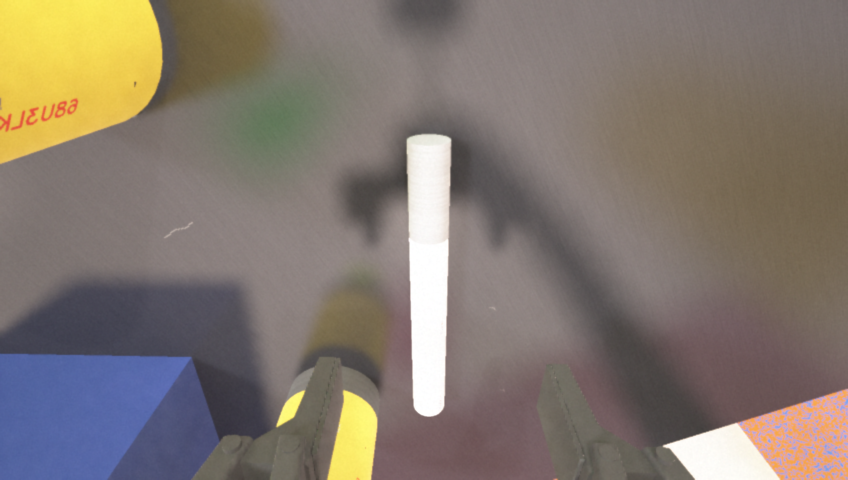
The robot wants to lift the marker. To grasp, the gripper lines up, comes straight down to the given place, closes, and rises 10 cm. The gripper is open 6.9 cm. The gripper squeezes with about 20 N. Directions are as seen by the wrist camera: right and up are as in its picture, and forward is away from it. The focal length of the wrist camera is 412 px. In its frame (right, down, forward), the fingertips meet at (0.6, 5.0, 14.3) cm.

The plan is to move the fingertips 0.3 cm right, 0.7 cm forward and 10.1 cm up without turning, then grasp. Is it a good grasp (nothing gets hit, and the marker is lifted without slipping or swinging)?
No

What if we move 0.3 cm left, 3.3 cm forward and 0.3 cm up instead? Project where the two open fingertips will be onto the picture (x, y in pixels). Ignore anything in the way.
(350, 346) and (511, 351)

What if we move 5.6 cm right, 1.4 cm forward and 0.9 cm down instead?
(496, 392) and (676, 397)

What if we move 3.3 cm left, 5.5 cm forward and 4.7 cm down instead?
(297, 438) and (440, 442)
